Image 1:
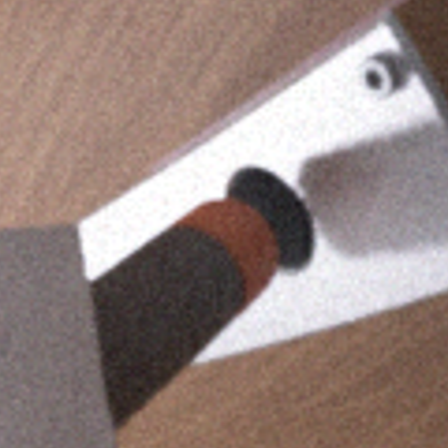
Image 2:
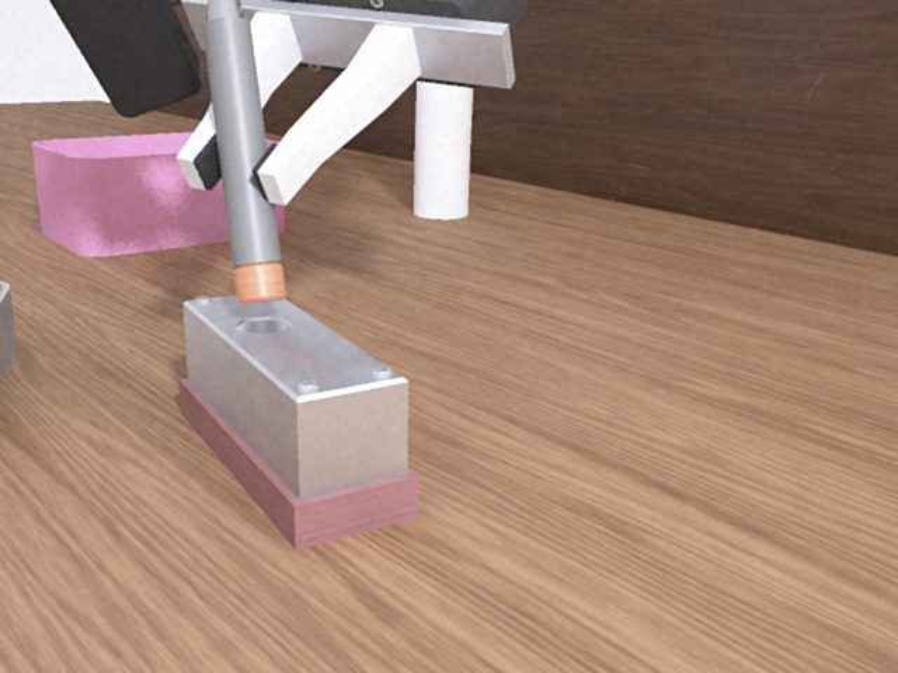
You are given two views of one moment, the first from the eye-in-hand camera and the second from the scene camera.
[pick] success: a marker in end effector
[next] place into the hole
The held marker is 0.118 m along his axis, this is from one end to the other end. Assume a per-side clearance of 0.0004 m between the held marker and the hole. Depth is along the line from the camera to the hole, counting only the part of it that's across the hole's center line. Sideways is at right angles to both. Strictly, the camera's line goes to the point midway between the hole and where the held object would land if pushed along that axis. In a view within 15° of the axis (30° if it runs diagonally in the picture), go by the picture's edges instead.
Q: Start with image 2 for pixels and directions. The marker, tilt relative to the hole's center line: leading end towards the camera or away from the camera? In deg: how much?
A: towards, 20°

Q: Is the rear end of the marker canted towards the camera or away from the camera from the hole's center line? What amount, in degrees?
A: away, 20°

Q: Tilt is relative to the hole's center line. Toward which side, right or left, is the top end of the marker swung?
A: left

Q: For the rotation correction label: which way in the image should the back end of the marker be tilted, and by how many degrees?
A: Right, 5°
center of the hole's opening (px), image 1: [268, 220]
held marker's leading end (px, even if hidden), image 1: [230, 247]
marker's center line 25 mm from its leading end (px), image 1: [134, 327]
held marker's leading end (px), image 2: [262, 301]
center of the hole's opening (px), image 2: [263, 324]
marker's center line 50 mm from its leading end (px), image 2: [242, 147]
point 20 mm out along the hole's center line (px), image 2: [260, 264]
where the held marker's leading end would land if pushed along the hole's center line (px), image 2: [263, 324]
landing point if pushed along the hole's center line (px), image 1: [268, 221]

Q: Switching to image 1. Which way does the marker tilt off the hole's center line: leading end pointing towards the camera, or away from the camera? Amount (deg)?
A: away, 20°

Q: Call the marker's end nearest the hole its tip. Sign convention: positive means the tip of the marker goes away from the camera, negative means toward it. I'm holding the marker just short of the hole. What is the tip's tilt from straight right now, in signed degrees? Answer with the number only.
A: 20
